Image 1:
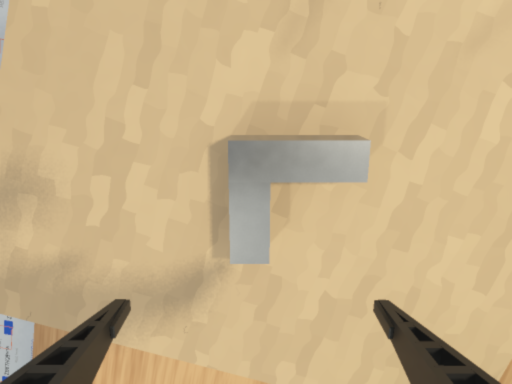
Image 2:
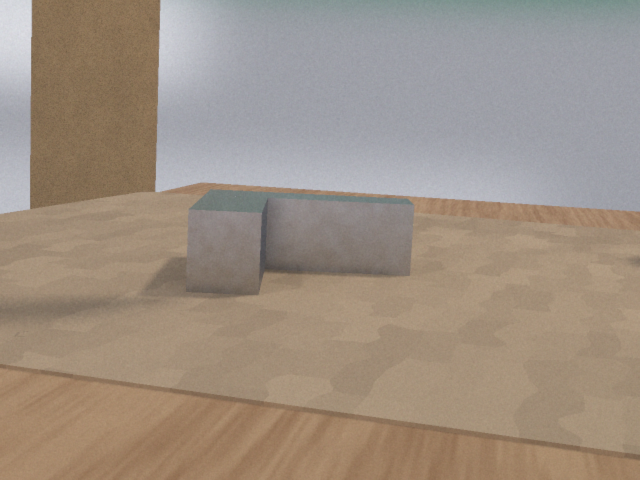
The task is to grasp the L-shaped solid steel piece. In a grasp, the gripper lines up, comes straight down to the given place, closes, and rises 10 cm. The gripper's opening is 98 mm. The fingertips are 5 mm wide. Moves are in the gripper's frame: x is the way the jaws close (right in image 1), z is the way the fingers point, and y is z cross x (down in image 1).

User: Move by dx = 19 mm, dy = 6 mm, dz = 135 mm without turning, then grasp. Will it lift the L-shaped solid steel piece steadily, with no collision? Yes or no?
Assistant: No
